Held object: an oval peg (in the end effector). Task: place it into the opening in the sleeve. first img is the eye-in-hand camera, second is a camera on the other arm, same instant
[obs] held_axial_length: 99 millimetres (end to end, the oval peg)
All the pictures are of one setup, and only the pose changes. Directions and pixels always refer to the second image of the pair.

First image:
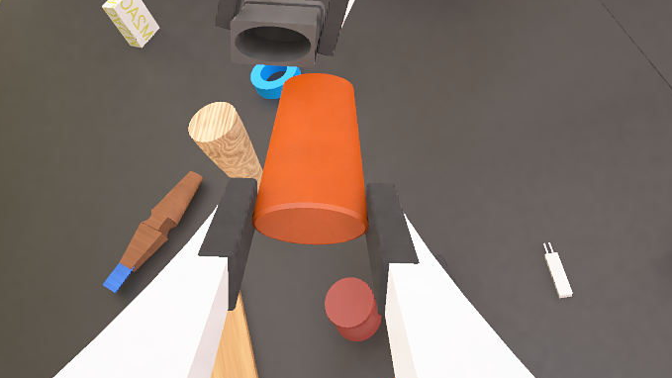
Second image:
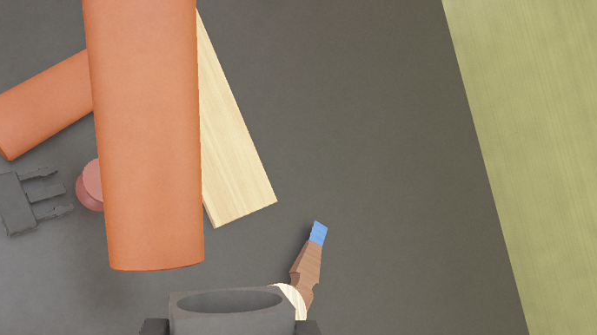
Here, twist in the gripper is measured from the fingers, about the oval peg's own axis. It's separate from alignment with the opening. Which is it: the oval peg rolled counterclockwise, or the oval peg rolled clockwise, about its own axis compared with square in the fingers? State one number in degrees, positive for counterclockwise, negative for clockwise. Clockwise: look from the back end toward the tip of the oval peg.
0
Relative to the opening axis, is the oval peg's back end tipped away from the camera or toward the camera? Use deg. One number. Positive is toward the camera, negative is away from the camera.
0
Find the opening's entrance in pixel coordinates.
(230, 301)
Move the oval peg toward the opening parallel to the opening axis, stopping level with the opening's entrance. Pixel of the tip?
(158, 285)

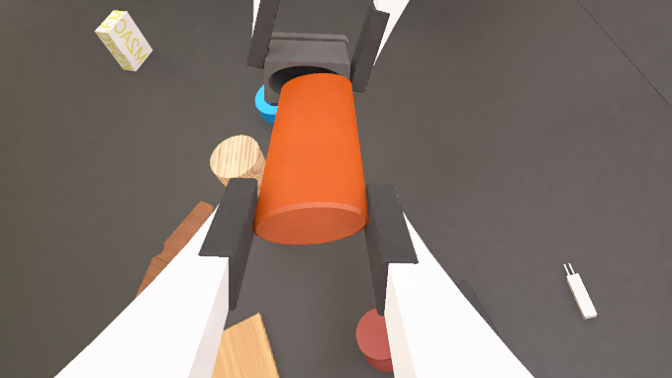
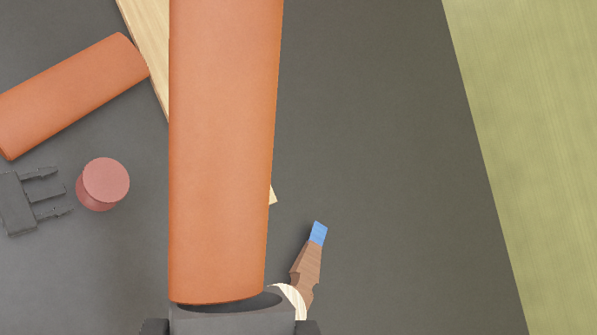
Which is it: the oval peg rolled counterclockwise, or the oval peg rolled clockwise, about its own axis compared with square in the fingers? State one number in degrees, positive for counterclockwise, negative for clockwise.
+9
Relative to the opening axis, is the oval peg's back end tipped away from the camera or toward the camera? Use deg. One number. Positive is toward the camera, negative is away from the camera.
-1
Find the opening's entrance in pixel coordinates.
(230, 301)
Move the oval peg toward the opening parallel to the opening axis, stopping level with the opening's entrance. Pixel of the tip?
(216, 300)

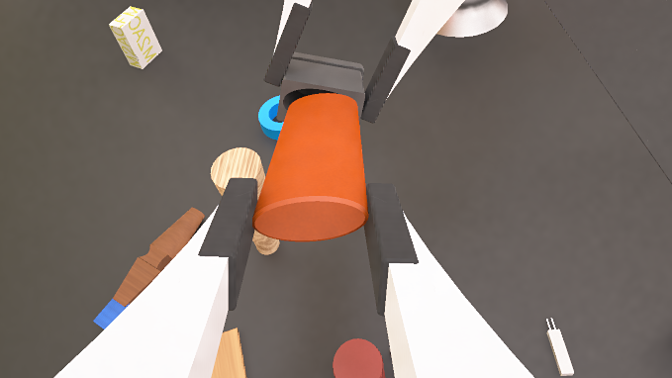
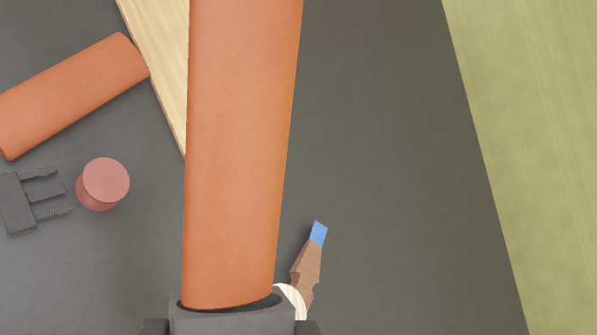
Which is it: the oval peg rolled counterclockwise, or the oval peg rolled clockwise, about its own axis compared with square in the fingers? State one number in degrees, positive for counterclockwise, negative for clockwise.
+8
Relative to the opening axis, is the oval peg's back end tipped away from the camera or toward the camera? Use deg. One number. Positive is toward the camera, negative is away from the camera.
+3
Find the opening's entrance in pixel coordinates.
(230, 301)
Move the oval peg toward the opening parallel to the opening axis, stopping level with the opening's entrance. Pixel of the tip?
(228, 301)

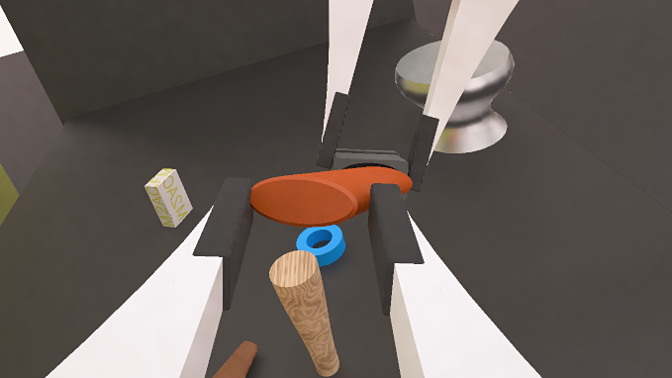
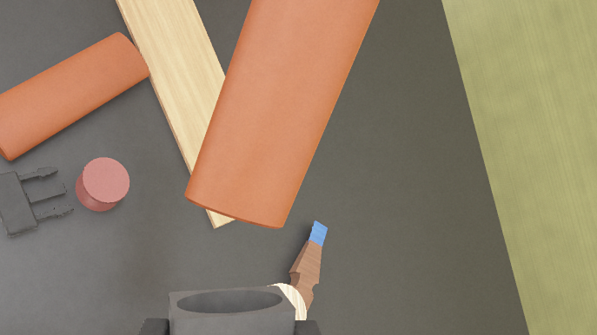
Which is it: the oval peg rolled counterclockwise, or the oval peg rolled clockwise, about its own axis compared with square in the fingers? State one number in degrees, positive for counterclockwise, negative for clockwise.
-1
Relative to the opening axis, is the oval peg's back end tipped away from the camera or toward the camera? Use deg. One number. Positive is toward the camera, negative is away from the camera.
0
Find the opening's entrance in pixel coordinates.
(230, 301)
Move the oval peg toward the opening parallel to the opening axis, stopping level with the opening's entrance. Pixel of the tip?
(231, 304)

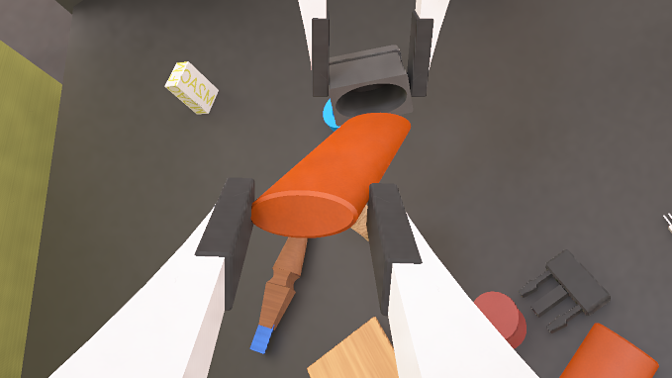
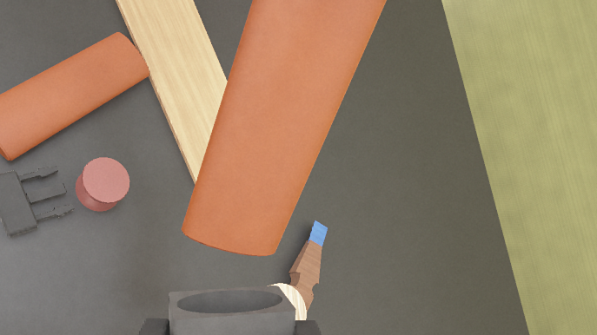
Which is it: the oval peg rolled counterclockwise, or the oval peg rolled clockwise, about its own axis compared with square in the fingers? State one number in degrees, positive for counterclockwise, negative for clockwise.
+10
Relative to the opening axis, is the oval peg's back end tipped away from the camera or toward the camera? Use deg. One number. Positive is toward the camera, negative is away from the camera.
+11
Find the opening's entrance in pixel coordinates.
(230, 301)
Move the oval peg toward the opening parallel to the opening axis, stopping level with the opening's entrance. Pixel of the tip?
(227, 294)
